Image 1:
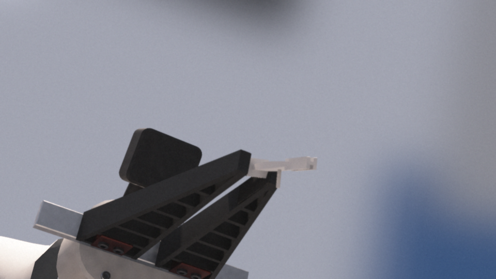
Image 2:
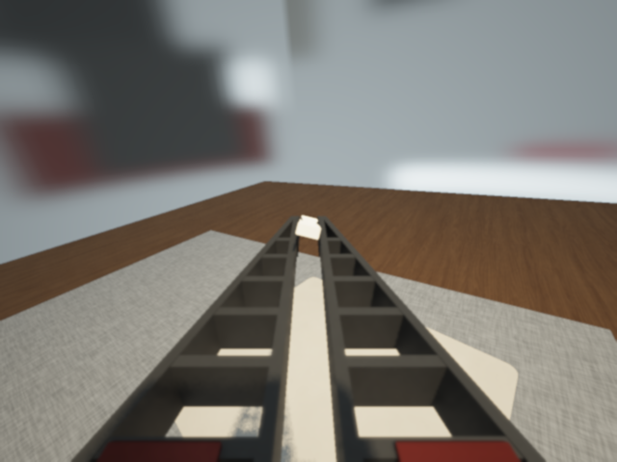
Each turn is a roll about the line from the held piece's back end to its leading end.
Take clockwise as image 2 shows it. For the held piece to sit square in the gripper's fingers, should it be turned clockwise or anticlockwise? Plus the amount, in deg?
14° anticlockwise

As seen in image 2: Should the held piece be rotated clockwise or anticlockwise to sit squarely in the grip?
anticlockwise

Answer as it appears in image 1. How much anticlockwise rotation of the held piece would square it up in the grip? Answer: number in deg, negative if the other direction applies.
-14
